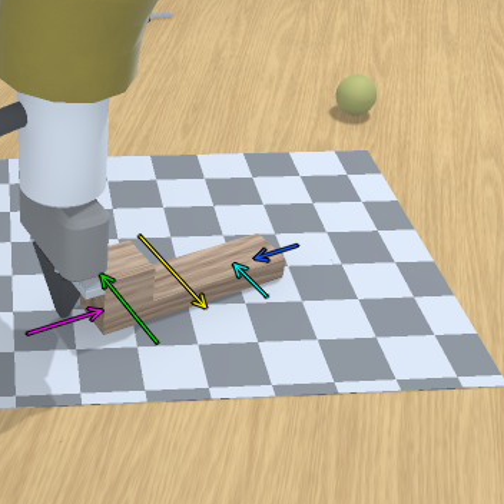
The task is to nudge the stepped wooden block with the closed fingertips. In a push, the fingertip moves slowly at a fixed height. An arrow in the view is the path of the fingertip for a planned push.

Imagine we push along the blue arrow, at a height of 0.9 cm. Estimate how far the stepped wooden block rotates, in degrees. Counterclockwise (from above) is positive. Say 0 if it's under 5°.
0

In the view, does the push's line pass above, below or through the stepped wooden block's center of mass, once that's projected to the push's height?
Through it

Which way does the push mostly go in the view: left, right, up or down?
left

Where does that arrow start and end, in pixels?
From (297, 245) to (255, 258)
